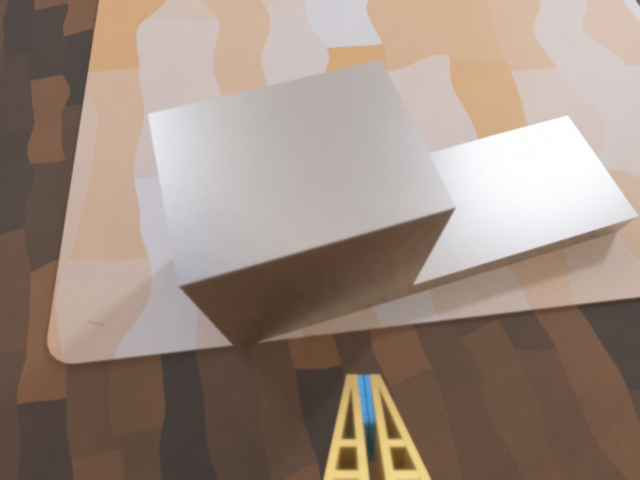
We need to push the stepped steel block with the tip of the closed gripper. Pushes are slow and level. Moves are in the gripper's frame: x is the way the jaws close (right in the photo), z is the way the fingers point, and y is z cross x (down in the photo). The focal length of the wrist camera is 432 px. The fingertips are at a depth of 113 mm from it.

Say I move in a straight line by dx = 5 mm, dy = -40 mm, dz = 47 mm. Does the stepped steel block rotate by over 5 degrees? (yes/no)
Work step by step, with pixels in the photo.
The push goes from (362, 393) to (371, 191).
In the photo, it goes mostly up.
The center of mass is at (347, 216). Projected to the push's height, it's at (349, 190).
The push's line passes right of the center of mass.
Pushing up, right of the center of mass, turns it counterclockwise.
Answer: yes

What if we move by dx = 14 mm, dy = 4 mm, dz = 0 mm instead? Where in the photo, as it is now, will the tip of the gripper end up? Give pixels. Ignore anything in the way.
(415, 405)

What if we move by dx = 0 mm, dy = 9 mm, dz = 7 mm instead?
(359, 397)

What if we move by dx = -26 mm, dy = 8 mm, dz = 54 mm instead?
(282, 304)

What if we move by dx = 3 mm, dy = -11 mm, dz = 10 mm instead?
(372, 334)
